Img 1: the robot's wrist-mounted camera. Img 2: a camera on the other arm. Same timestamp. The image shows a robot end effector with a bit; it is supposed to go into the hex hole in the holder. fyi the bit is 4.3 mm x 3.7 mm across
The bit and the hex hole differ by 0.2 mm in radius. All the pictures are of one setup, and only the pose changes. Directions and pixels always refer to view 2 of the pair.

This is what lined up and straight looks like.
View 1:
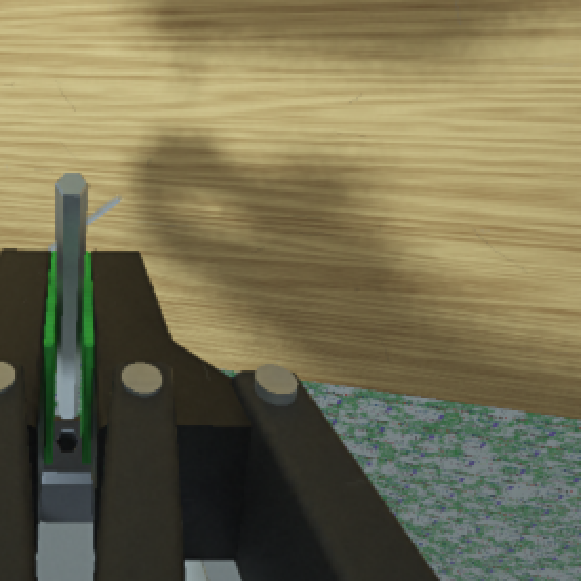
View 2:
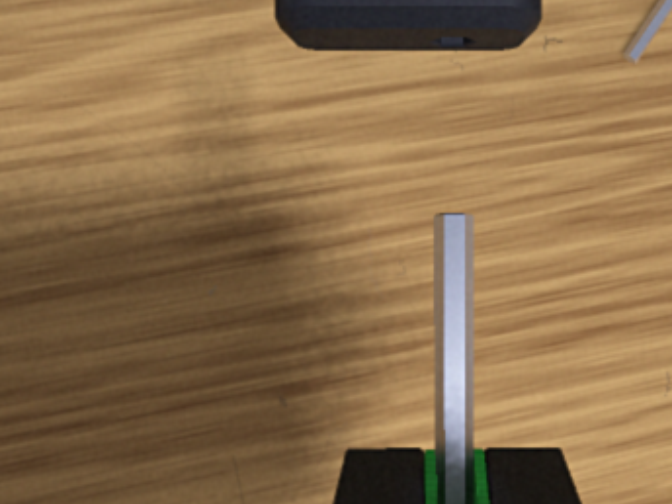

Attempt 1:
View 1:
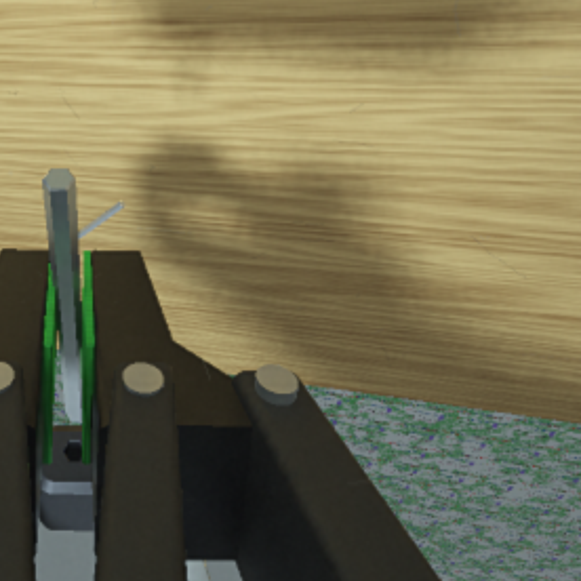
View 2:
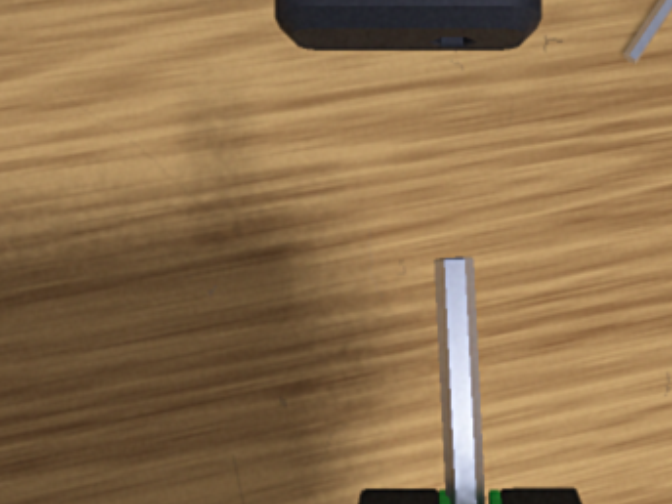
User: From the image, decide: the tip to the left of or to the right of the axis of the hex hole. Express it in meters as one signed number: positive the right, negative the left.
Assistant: 0.000

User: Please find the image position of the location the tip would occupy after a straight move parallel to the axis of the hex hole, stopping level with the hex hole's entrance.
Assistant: (453, 42)

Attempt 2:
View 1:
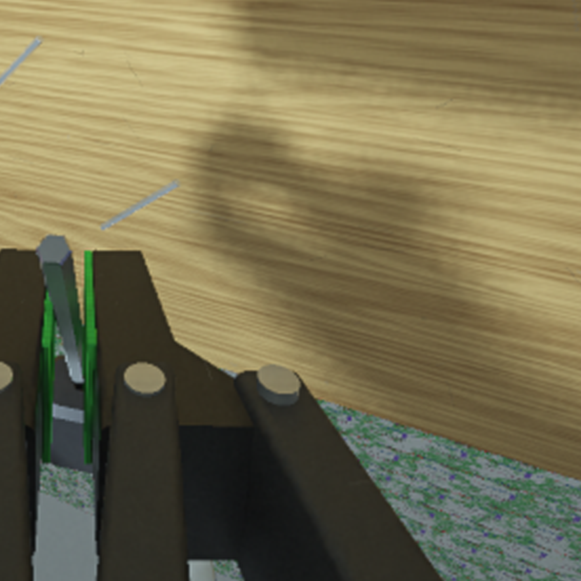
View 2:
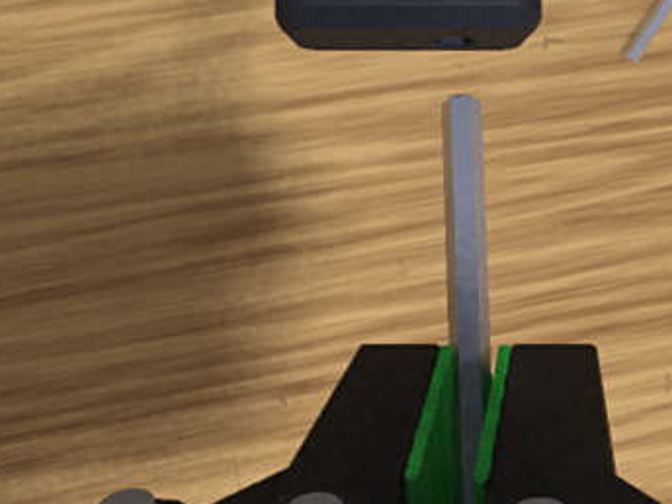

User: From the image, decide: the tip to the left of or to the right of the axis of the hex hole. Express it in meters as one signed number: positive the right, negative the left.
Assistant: 0.001

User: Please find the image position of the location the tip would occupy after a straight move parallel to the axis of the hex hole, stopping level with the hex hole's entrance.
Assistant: (461, 39)
